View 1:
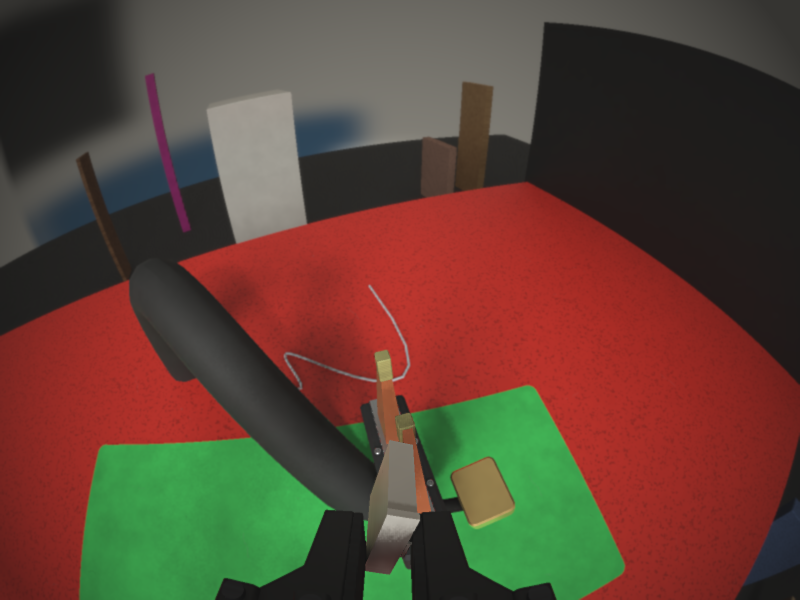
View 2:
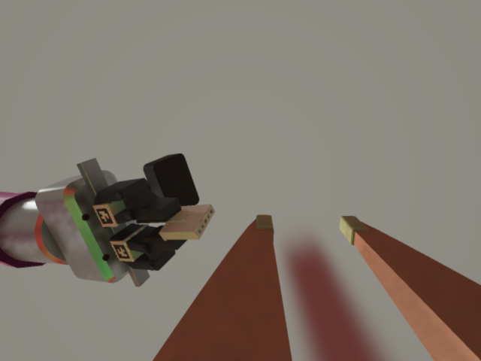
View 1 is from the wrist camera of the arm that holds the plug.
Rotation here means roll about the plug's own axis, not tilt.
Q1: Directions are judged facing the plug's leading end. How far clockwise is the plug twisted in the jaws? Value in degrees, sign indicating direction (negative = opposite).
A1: -15
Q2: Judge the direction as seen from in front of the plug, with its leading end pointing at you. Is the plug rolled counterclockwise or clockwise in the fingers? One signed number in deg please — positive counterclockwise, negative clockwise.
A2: 15
